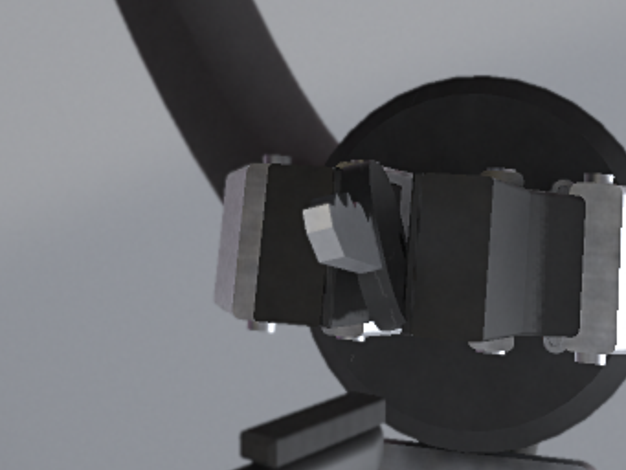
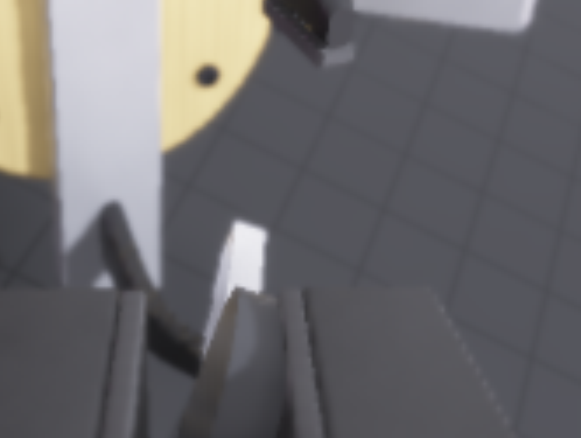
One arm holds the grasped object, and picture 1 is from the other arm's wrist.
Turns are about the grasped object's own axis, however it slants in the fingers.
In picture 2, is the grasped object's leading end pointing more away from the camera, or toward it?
away
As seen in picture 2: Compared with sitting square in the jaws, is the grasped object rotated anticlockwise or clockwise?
clockwise
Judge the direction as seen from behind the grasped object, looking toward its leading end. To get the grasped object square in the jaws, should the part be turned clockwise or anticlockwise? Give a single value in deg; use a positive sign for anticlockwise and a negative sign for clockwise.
18
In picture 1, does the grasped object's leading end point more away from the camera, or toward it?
toward
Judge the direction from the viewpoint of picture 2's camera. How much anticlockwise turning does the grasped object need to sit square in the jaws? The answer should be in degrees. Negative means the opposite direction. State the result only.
18
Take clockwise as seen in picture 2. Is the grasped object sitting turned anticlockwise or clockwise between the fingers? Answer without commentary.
clockwise
